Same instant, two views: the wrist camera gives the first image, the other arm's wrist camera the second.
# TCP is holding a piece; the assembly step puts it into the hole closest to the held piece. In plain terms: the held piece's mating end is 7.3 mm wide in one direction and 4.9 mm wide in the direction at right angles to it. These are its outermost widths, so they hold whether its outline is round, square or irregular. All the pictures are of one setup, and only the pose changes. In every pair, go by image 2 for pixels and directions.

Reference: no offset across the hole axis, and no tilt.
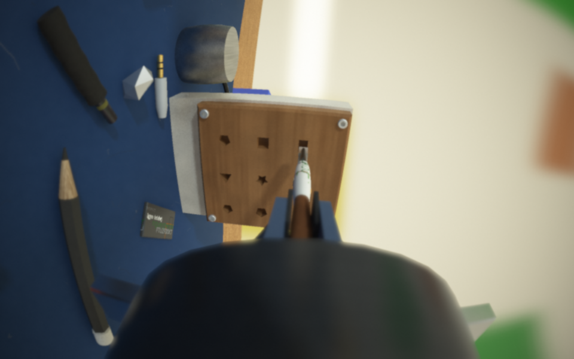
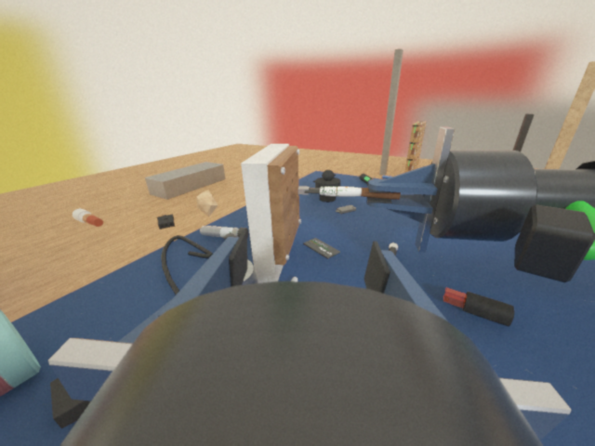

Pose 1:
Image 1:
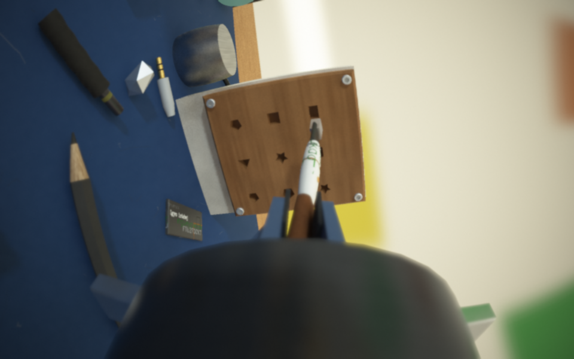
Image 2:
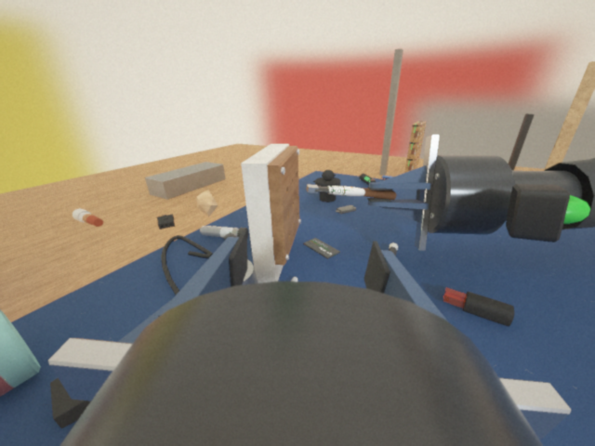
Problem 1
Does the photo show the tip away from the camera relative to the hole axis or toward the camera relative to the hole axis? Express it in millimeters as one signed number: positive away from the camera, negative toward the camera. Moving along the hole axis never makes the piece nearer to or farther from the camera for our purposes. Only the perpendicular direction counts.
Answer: 3

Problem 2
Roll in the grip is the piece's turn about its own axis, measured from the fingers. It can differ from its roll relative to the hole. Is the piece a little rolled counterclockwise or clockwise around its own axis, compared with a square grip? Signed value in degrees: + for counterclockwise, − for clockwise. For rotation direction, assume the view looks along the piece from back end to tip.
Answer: 16

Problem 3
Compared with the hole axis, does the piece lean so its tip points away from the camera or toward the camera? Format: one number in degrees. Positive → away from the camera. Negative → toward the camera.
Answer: -21

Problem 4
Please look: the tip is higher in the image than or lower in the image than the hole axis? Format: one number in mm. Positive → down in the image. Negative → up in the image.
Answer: -2

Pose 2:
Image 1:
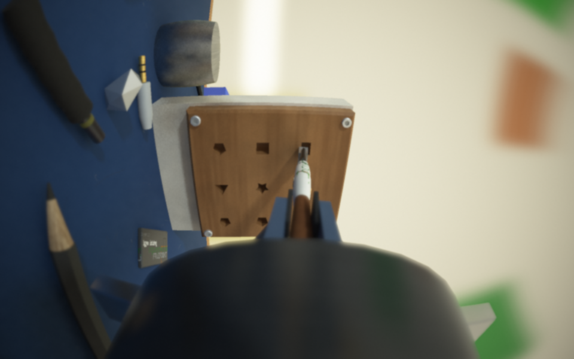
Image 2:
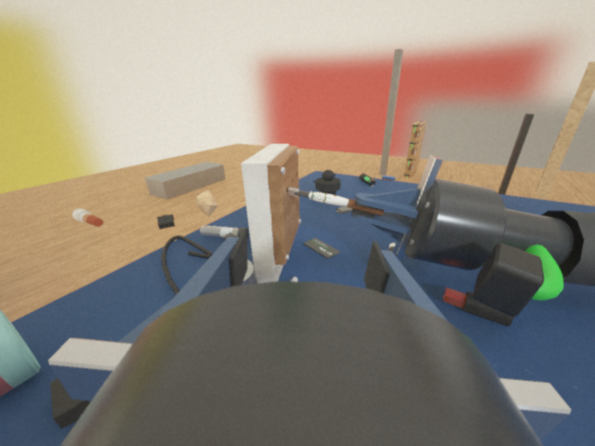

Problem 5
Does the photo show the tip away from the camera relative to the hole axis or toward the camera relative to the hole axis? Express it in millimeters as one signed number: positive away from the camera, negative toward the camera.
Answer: 3

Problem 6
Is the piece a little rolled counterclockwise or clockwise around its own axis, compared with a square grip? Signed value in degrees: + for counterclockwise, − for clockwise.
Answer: -1

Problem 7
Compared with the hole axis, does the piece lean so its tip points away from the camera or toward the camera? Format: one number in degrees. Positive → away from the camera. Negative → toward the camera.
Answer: -3

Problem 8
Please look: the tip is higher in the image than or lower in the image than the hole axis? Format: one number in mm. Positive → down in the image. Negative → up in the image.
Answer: 1

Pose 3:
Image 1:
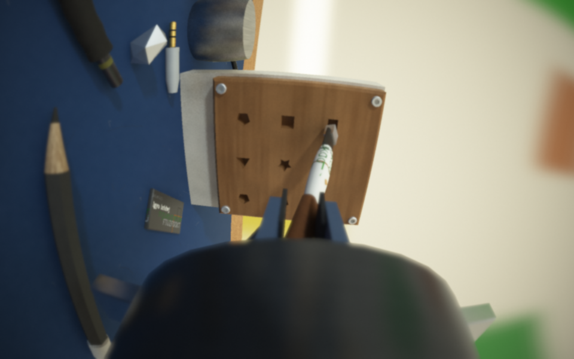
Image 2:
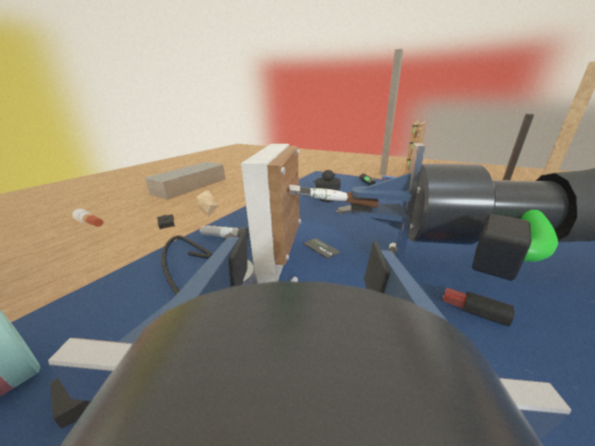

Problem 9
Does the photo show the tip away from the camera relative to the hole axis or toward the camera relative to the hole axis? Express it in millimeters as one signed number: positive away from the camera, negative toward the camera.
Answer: 2

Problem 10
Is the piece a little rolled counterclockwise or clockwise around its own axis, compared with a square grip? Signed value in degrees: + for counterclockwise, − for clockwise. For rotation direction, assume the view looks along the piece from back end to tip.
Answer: 21

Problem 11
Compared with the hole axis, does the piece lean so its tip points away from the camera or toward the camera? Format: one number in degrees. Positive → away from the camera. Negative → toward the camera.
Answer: -19

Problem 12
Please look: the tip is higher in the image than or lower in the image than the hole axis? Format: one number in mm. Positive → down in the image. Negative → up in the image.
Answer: -1

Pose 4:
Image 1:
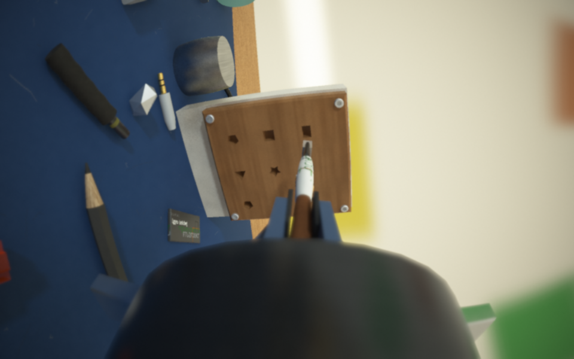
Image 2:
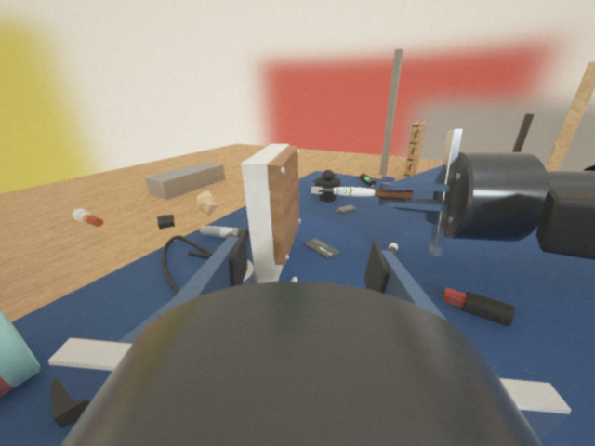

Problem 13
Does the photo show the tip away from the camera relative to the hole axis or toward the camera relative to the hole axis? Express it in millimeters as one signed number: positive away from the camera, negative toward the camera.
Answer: 1

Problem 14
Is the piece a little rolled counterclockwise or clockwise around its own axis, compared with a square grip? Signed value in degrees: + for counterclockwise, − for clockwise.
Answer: 0

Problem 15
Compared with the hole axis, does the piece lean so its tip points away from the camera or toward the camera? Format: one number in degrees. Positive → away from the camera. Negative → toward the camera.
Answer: -4

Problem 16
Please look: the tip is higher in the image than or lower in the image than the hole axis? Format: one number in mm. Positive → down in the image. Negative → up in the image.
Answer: -1
